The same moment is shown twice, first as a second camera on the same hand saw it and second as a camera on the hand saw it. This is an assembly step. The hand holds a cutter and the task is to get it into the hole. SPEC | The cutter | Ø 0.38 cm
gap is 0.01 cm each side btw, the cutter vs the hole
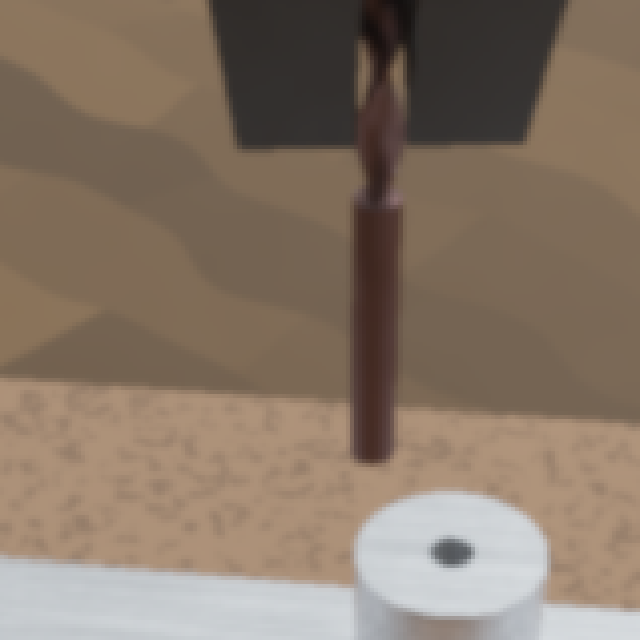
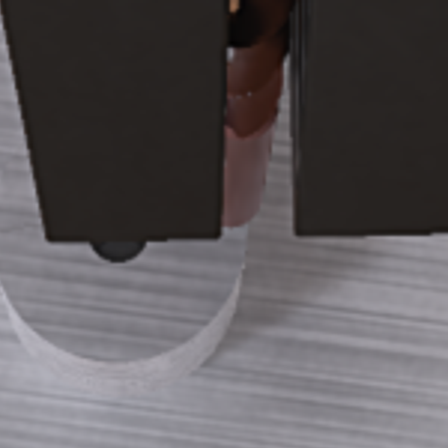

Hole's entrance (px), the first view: (451, 552)
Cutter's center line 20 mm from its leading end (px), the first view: (376, 244)

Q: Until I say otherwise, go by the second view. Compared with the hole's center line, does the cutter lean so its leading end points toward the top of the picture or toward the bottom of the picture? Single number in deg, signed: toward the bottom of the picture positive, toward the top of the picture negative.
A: 0
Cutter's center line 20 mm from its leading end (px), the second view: (241, 121)
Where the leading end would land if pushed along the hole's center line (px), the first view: (370, 552)
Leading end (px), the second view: (231, 197)
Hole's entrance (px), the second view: (118, 231)
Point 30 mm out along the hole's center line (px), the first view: (468, 251)
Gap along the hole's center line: 10.7 mm
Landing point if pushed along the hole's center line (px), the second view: (226, 231)
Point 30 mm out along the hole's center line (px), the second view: (111, 124)
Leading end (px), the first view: (372, 454)
